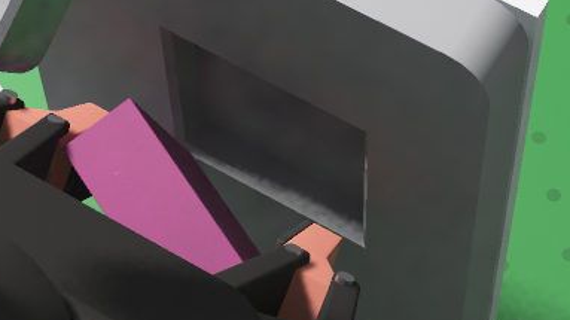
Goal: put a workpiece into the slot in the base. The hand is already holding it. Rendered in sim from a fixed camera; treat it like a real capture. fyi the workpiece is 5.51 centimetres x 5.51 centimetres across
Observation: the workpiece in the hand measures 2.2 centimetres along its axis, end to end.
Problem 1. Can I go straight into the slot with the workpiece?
No. Swing the workpiece's tail end 18° to the right and 27° toward the viewer, pivoting on its leading end. Then push it straight in.
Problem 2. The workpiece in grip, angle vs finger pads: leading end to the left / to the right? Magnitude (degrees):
25° right
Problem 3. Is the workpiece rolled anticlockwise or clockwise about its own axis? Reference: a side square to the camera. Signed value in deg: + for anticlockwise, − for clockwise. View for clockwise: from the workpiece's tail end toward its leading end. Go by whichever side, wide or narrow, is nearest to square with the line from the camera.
21
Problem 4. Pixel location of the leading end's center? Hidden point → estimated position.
(216, 204)
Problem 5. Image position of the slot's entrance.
(265, 140)
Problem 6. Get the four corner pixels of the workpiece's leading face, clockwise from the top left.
(129, 97), (191, 154), (297, 305), (244, 263)
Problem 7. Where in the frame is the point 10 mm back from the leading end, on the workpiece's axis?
(186, 227)
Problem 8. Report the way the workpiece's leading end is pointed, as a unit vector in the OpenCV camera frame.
[0.80, -0.60, 0.00]
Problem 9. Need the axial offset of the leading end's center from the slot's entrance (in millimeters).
23.3
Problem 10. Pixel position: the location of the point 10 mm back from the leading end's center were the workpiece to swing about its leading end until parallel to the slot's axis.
(195, 233)
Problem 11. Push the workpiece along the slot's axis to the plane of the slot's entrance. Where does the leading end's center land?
(262, 140)
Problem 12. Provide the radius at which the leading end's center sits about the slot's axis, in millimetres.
1.3
